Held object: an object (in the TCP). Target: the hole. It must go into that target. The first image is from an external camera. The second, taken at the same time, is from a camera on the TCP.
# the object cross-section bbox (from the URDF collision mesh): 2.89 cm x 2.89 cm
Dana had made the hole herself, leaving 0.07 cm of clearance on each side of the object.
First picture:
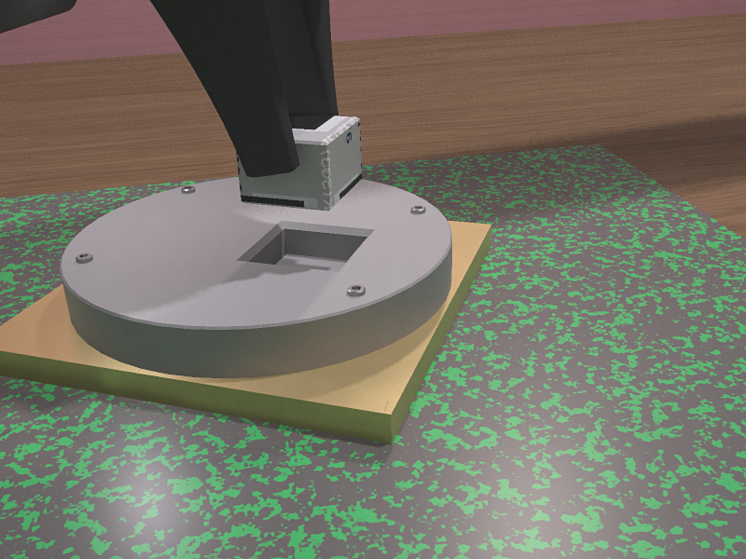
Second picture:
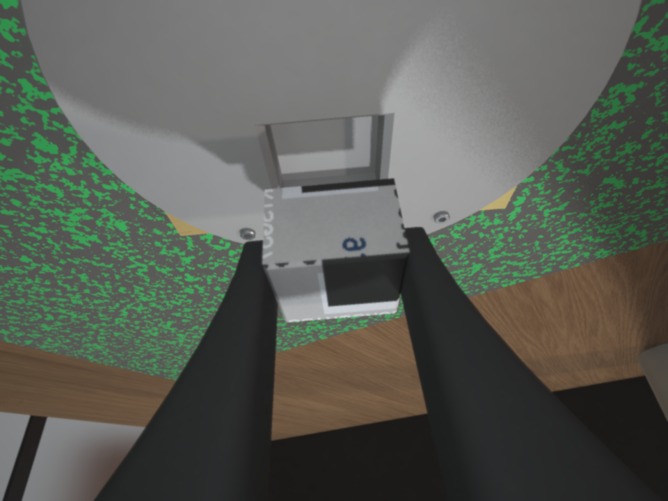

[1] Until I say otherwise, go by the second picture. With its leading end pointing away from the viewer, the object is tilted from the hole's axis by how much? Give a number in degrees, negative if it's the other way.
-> 0
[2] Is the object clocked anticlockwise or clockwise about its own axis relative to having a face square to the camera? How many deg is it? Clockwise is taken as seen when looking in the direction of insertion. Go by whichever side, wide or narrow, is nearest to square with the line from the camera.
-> 0°
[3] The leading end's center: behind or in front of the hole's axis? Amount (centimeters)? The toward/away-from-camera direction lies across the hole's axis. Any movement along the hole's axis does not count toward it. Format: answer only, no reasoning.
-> 0.0 cm
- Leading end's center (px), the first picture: [303, 191]
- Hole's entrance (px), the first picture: [308, 244]
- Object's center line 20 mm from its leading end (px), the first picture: [299, 129]
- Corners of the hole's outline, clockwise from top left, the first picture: [244, 258], [284, 223], [367, 231], [335, 268]
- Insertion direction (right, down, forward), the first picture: [0.03, 0.90, 0.43]
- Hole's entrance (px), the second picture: [328, 168]
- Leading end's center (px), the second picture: [332, 219]
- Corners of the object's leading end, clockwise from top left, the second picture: [269, 188], [389, 178], [382, 244], [287, 252]
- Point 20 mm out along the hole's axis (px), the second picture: [333, 226]
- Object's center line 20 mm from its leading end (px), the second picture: [338, 290]
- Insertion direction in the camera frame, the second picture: [-0.07, -0.84, 0.54]
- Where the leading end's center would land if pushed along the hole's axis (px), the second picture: [328, 168]
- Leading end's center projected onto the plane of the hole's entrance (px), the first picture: [307, 244]
